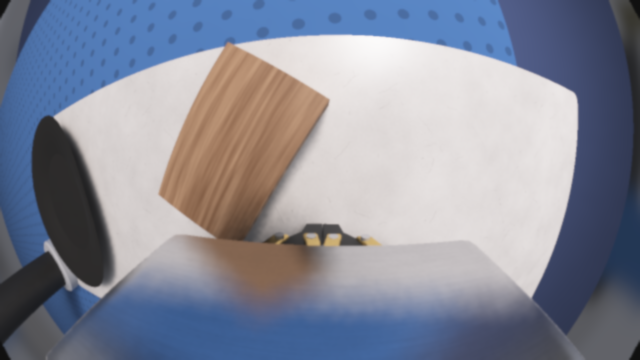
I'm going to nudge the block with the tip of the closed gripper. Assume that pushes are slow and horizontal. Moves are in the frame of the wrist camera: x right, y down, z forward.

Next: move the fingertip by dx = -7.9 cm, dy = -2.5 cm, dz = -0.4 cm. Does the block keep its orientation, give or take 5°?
No.

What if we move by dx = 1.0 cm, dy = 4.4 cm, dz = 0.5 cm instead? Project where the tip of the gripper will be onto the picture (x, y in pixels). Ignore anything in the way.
[337, 299]

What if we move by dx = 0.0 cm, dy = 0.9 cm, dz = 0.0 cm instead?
[322, 252]
